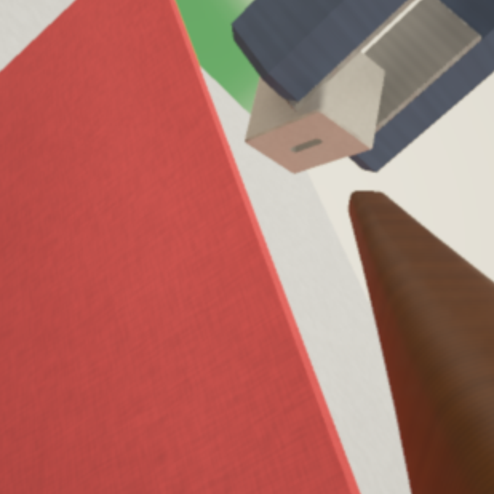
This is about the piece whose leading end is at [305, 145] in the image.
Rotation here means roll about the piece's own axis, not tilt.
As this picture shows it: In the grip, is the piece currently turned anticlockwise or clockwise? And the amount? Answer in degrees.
anticlockwise, 13°
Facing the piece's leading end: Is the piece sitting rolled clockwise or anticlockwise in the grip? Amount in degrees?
anticlockwise, 13°
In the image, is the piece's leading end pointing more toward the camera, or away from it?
toward
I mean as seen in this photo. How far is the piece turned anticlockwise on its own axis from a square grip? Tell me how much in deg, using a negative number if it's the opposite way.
13
